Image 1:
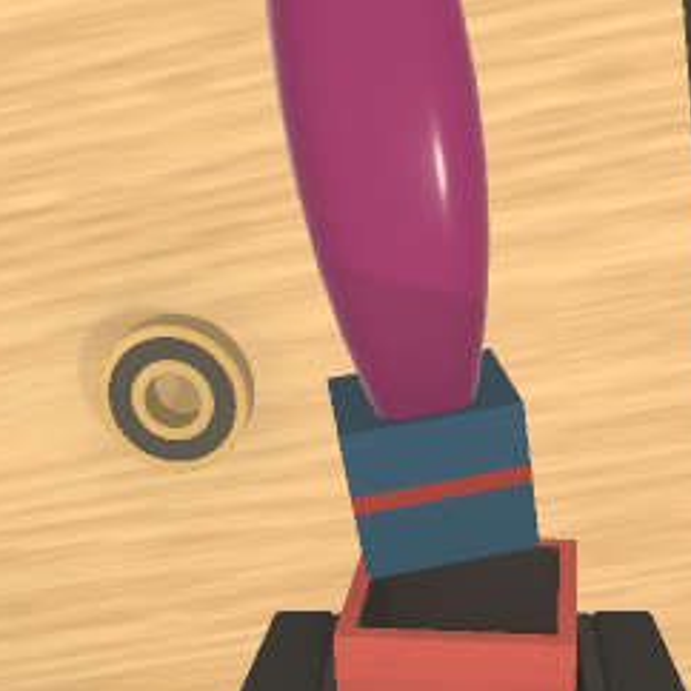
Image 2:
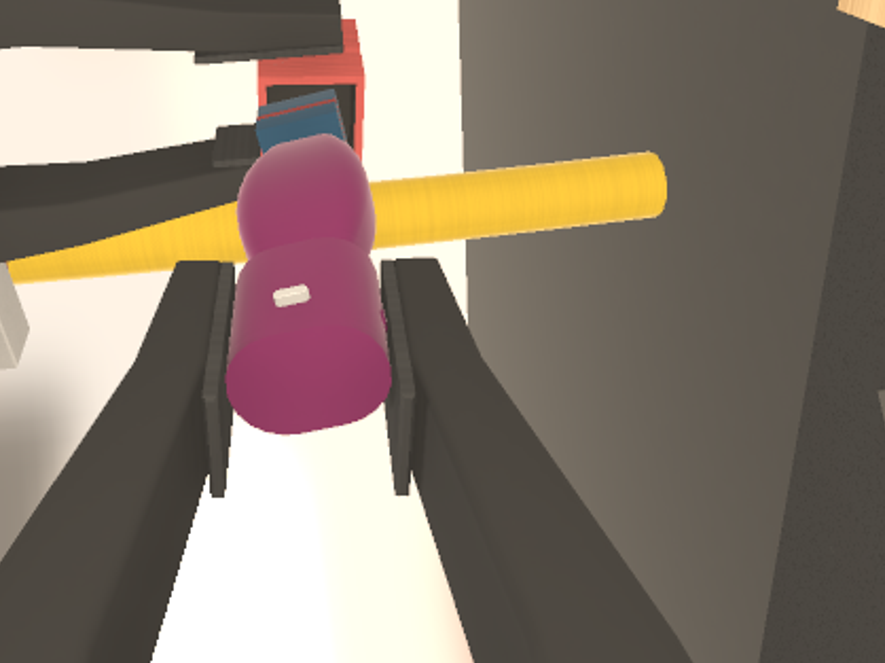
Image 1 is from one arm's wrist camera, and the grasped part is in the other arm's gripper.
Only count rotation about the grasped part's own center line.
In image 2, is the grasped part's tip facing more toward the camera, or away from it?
away
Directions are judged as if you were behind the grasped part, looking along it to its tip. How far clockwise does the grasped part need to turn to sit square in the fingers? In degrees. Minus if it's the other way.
13.6
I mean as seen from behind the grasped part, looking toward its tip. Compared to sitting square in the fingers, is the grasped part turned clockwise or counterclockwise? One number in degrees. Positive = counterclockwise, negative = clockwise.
13.6
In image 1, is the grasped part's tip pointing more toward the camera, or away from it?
away
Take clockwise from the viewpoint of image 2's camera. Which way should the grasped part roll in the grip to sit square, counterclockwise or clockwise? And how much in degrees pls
clockwise, 13.6 degrees
